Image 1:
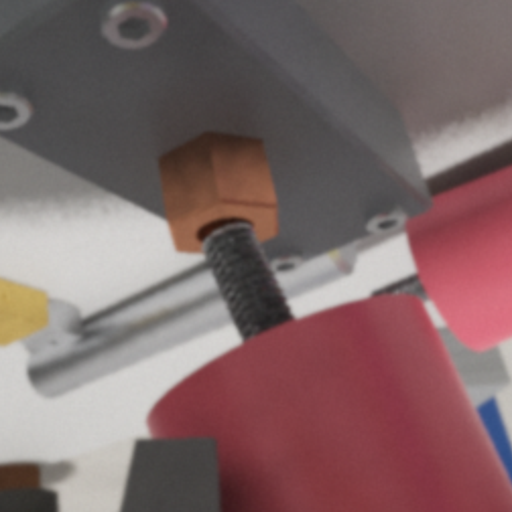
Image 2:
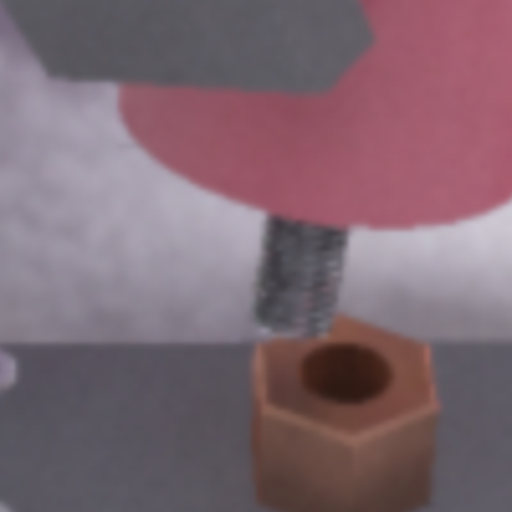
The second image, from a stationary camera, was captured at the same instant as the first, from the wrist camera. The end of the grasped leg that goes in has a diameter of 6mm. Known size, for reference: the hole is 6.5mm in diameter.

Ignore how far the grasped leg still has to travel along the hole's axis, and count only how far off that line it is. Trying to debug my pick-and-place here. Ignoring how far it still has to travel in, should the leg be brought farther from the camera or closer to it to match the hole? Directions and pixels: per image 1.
Farther
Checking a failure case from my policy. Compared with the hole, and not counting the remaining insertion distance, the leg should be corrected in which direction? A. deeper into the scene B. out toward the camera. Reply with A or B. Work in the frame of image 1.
A
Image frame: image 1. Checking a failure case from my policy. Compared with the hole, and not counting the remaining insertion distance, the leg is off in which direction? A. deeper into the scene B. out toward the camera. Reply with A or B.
B
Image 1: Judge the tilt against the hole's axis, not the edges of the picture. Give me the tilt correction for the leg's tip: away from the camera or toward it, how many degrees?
Away from the camera, 2°
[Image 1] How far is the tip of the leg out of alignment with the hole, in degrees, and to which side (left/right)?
13 degrees, left
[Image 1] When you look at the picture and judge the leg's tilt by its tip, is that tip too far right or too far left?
The tip is too far left.
